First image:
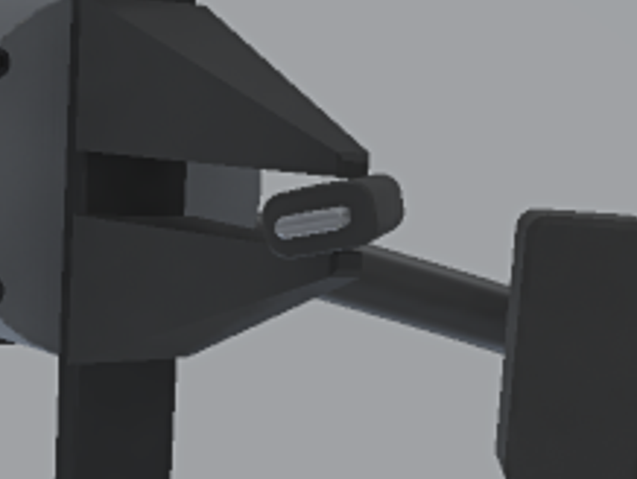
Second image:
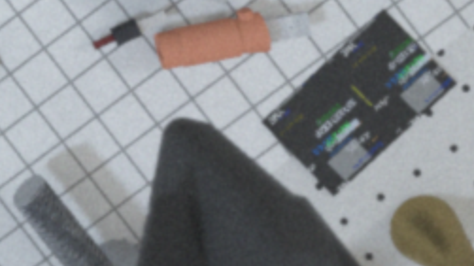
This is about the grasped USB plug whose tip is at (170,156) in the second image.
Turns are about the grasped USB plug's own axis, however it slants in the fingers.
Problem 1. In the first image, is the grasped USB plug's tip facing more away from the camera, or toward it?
toward
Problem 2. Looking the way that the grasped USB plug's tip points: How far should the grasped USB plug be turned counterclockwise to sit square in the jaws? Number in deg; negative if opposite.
14
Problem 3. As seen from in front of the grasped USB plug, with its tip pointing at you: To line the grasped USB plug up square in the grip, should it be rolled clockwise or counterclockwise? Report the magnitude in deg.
clockwise, 14°
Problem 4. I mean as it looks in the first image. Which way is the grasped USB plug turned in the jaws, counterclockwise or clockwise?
counterclockwise
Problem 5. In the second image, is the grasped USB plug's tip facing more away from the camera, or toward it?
away
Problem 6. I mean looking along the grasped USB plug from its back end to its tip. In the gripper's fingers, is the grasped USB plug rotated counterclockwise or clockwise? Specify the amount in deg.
clockwise, 14°
